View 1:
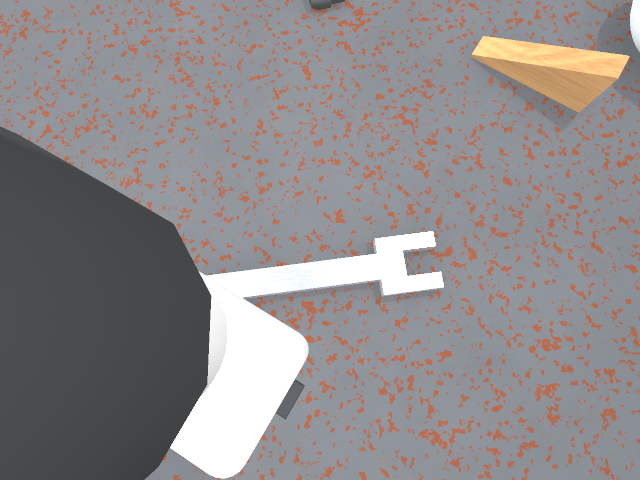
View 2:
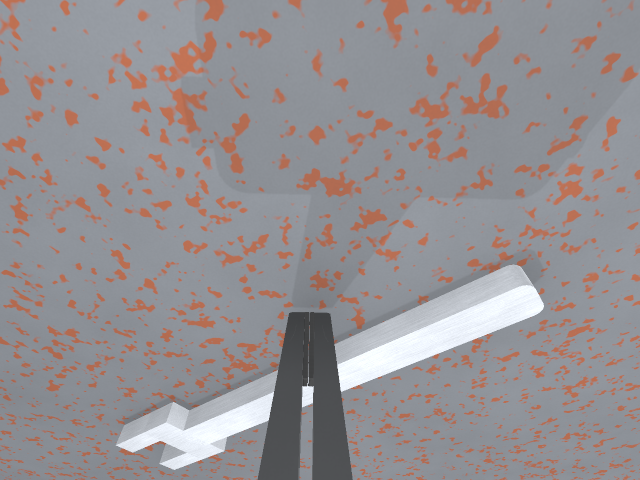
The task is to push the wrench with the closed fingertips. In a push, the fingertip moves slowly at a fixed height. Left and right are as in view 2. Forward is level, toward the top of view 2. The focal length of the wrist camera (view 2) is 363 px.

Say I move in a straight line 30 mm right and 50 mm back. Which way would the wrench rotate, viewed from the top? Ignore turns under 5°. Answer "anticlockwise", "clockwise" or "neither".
clockwise

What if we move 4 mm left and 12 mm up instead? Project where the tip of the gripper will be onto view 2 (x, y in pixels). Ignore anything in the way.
(298, 337)
